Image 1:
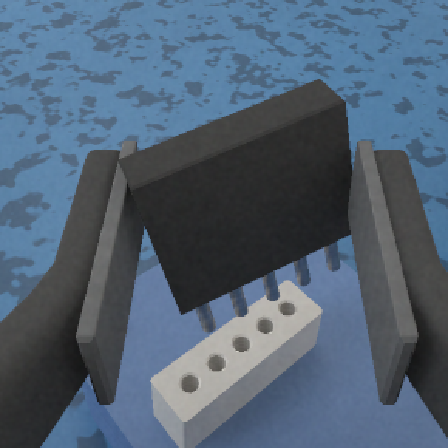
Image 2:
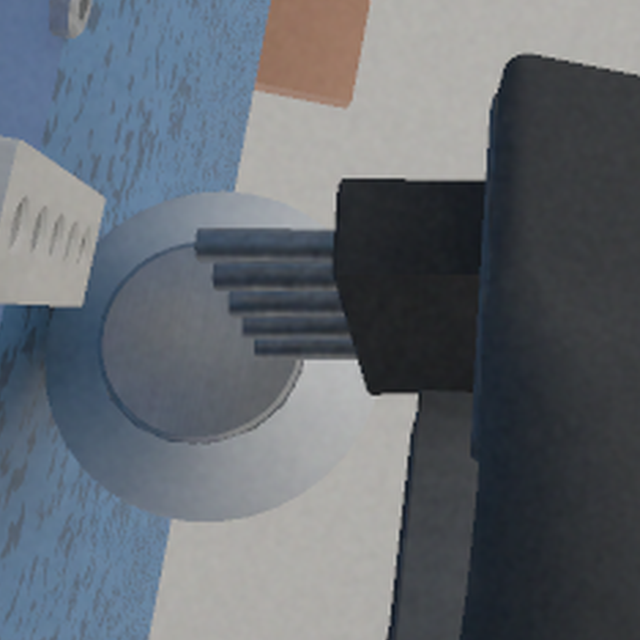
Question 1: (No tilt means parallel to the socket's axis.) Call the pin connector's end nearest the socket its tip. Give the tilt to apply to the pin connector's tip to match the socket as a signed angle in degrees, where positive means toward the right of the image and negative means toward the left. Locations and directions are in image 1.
-13°
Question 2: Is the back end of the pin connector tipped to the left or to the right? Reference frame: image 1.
left
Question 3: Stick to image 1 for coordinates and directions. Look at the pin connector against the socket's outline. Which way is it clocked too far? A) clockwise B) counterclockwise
A
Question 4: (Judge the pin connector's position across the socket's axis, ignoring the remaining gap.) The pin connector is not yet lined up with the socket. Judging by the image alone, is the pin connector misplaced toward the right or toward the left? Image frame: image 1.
Toward the right
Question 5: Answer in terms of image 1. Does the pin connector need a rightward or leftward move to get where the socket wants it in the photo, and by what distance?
Leftward, 4.0 mm
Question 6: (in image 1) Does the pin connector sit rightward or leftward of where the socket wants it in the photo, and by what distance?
Rightward, 4.0 mm
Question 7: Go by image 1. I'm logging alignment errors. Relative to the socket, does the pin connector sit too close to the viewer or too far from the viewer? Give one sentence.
It sits too far from the viewer.
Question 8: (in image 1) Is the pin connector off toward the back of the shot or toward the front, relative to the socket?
Toward the back
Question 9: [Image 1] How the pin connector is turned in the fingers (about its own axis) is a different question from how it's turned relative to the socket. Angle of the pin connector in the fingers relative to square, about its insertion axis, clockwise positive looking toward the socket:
-24°
